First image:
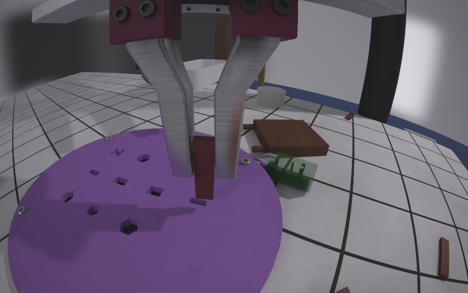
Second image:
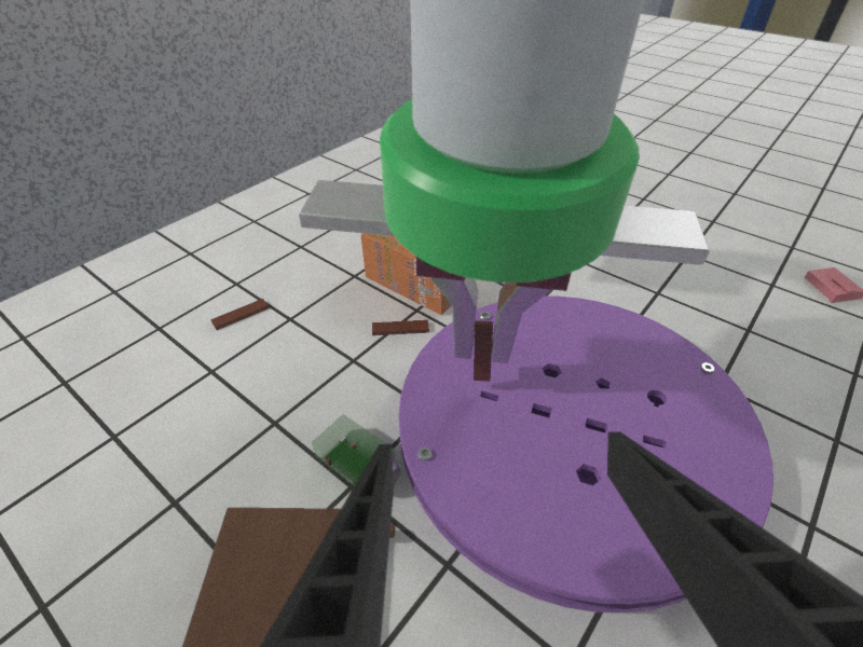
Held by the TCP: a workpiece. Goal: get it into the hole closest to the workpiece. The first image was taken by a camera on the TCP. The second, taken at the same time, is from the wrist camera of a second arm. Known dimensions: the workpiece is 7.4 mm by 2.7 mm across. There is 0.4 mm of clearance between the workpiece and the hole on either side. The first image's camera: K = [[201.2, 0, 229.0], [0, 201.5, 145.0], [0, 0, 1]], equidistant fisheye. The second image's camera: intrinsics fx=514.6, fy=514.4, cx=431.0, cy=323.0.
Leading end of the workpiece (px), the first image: [204, 196]
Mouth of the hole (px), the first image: [198, 201]
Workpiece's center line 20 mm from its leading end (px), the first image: [204, 161]
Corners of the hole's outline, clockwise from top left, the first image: [191, 197], [207, 200], [205, 206], [188, 202]
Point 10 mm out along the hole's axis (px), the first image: [196, 185]
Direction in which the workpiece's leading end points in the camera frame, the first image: [-0.08, 0.80, 0.60]
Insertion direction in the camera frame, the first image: [-0.03, 0.87, 0.49]
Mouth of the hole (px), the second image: [489, 396]
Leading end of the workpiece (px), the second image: [482, 378]
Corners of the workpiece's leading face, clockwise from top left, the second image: [473, 376], [490, 377], [490, 381], [473, 380]
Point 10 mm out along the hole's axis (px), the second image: [490, 381]
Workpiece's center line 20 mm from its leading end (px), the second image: [483, 342]
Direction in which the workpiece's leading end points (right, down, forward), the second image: [0.03, 0.81, 0.58]
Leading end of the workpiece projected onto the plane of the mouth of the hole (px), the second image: [481, 389]
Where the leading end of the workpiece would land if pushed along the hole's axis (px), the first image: [205, 207]

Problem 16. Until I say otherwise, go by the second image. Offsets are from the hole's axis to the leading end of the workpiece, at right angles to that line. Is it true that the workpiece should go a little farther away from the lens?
No

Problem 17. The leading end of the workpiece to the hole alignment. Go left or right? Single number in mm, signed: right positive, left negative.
+3.9

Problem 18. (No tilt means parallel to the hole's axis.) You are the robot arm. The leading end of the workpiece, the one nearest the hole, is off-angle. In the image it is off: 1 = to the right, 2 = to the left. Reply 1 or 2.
1

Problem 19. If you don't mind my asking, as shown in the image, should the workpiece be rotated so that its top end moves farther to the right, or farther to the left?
Its top end should move 3° farther to the right.

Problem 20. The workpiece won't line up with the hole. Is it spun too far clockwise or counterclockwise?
It's spun 12° too far counterclockwise.

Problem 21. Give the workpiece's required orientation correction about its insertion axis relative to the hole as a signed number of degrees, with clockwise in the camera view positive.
12°

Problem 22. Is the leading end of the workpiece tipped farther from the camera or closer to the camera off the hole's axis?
Closer

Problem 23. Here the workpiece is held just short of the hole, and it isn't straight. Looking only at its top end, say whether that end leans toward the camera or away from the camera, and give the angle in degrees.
Away from the camera, 7°
